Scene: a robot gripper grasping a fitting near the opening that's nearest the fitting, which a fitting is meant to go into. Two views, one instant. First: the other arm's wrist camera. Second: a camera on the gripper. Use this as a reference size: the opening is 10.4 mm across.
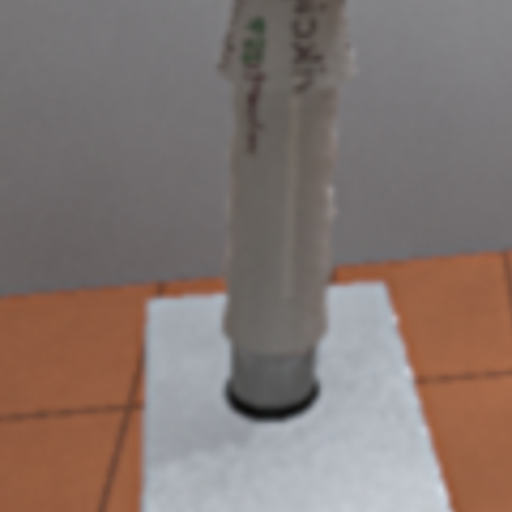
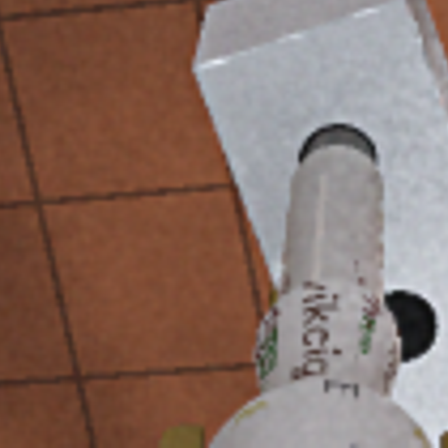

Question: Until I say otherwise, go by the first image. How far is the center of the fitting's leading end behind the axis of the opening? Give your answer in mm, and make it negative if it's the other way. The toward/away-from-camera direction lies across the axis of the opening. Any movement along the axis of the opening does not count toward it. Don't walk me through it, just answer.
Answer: 0.2

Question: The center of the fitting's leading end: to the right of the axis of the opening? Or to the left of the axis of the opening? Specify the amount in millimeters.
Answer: right, 0.1 mm

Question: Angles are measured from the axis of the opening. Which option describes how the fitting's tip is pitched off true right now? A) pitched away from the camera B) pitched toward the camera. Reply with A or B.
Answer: B

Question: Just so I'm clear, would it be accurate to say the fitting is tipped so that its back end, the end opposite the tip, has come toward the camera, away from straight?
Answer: No

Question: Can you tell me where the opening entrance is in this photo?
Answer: [272, 389]

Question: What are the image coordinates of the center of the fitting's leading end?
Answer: [272, 383]

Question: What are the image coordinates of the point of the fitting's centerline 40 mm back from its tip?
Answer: [288, 29]

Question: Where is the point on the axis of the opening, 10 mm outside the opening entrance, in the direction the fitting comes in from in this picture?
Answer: [273, 303]

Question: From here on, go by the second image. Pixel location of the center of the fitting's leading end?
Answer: [338, 162]

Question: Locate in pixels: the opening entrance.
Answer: [338, 161]

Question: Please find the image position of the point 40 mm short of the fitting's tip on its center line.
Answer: [326, 383]

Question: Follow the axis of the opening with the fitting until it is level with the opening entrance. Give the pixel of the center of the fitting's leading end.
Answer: [338, 160]

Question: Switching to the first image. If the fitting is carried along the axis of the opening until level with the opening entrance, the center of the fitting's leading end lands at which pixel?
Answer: [272, 388]
